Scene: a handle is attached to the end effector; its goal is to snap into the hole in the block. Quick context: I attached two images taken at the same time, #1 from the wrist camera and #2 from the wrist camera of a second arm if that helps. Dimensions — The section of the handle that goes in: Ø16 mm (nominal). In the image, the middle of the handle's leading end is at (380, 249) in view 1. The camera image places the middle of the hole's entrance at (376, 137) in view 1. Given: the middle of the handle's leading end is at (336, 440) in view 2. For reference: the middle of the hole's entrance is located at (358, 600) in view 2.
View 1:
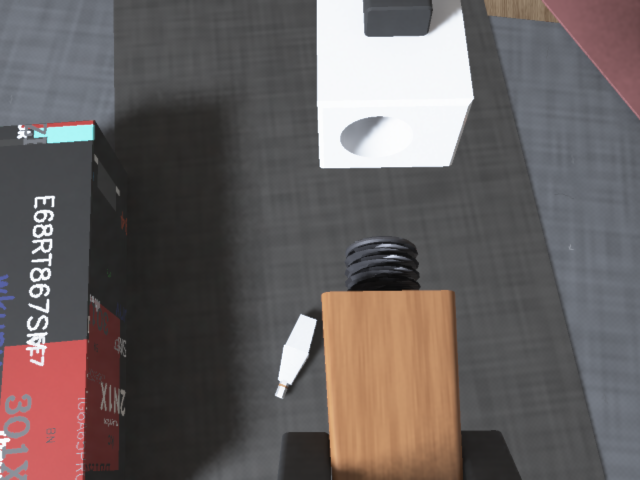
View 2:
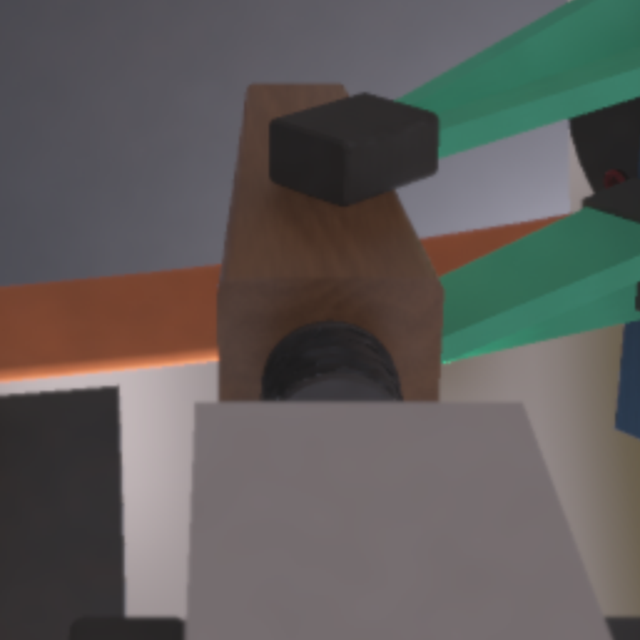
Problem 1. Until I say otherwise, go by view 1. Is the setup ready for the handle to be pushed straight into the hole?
Yes. It's lined up and straight, so slide it straight in.
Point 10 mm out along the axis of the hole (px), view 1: (378, 174)
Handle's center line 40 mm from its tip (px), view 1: (390, 442)
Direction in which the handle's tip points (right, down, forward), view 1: [-0.01, -0.91, 0.41]
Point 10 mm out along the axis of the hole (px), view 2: (350, 537)
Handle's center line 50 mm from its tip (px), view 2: (312, 257)
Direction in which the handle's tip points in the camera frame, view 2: [0.00, 0.32, -0.95]
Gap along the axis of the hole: 29 mm
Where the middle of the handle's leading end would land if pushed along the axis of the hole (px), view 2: (358, 603)
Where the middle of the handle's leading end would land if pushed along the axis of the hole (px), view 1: (375, 137)
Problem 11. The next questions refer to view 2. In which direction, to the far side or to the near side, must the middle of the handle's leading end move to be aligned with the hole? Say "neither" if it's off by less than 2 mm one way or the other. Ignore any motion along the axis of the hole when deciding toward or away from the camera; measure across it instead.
neither
